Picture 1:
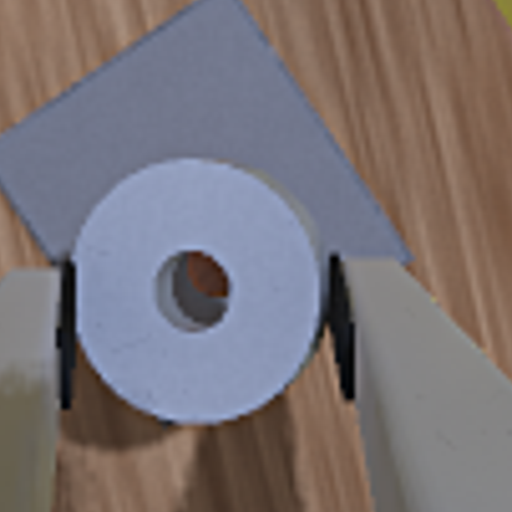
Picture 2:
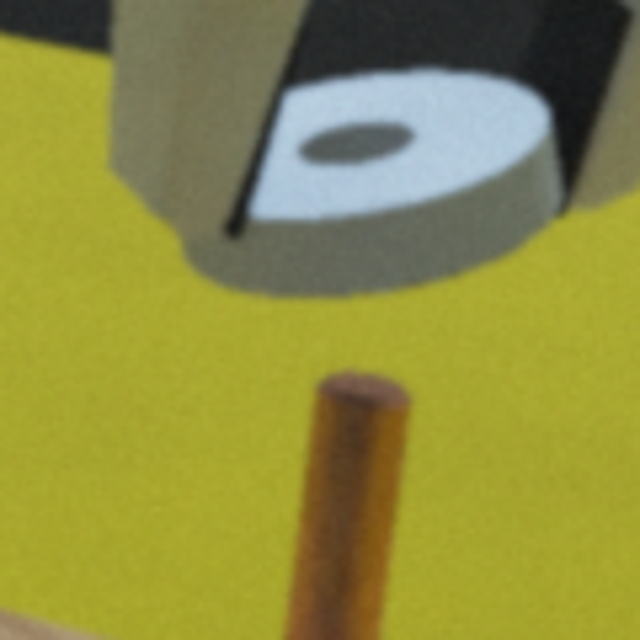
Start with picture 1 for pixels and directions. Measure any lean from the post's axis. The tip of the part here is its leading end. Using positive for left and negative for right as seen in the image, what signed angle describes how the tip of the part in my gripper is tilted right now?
-17°

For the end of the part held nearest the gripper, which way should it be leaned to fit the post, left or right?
right

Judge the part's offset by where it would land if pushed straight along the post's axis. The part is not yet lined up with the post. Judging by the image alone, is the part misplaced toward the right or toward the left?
Toward the left

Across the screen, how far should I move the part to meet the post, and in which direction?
1 mm to the right

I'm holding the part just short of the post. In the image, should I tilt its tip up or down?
Up

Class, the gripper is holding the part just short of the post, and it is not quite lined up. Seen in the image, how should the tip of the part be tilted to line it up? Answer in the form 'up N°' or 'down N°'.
up 4°
